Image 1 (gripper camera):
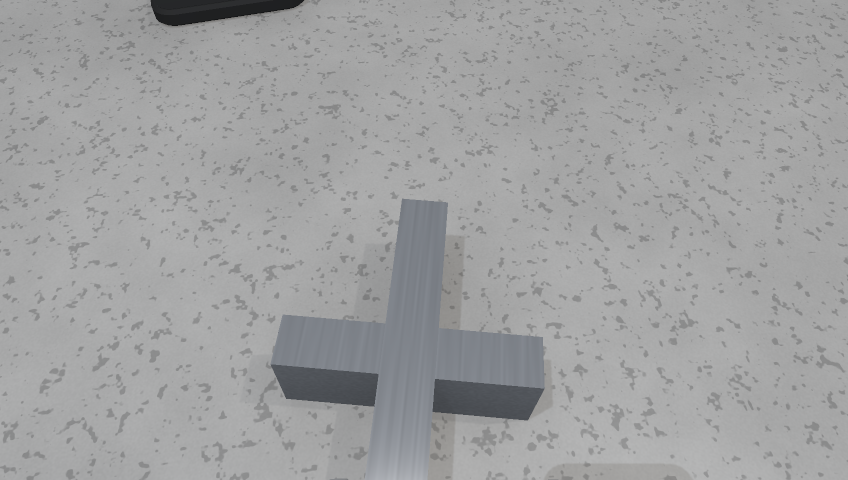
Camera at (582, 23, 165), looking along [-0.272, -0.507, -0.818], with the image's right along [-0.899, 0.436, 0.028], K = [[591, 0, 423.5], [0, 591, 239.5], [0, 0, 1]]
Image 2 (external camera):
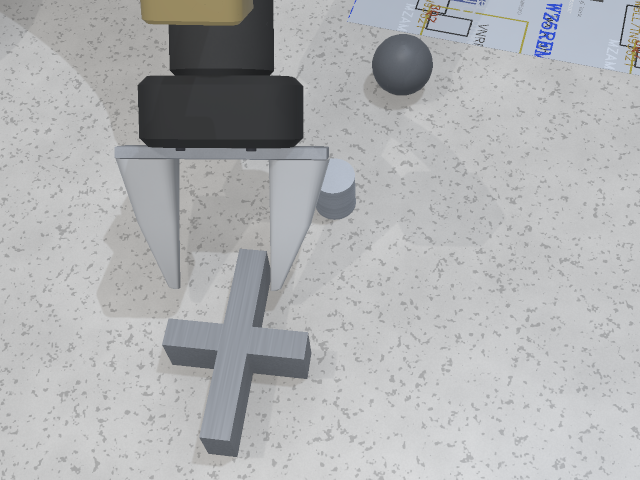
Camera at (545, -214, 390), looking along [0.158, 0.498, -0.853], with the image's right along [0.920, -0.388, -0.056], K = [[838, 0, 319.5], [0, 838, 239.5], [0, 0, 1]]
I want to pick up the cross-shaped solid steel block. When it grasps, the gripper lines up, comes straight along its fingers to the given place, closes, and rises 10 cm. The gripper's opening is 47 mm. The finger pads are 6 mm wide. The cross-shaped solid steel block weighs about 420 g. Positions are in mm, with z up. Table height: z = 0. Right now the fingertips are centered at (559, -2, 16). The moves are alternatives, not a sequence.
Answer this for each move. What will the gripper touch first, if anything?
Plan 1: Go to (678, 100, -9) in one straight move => The plastic cylinder
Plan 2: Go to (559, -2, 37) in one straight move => Nothing
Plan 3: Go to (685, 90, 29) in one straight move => The plastic cylinder
